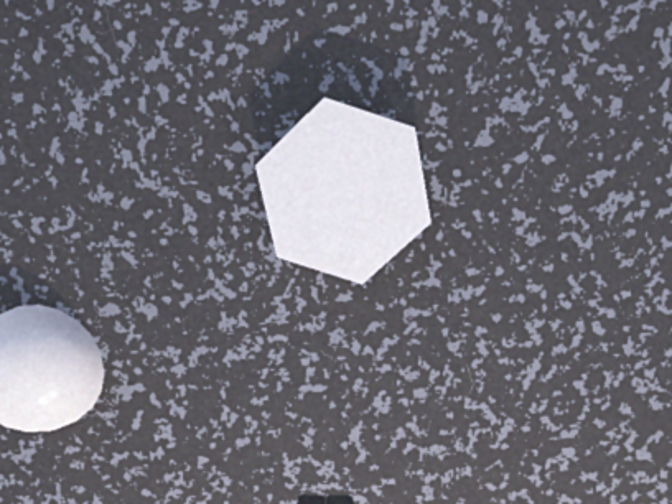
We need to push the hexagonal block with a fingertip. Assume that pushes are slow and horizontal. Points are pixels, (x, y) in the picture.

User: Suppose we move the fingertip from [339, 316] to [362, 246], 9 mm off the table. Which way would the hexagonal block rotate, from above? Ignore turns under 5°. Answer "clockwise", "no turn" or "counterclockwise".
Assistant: counterclockwise
